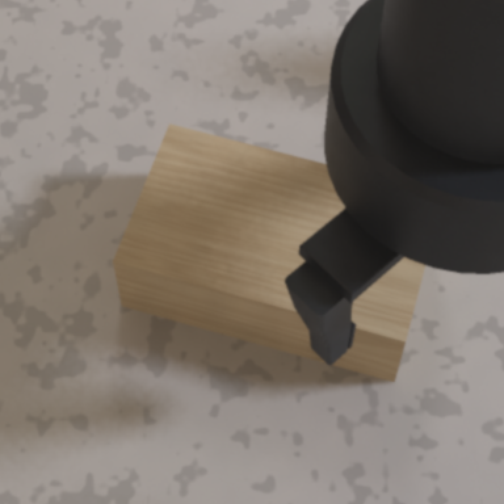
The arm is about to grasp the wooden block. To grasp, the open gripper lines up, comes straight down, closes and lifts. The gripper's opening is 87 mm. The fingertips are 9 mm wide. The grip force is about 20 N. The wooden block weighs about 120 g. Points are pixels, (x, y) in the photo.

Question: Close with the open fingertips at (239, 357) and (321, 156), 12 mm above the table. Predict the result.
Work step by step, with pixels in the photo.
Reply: Way in: clear.
The fingers overlap it by 22 mm from their tips.
Width at the pads: 58 mm
Once gripped, the pads press on it head-on.
Weight: about 120 g
Center of mass: (280, 251), 2 mm horizontally from the middle of where it's gripped
The pads can hold that.
Answer: It's held firmly, and lifts cleanly.
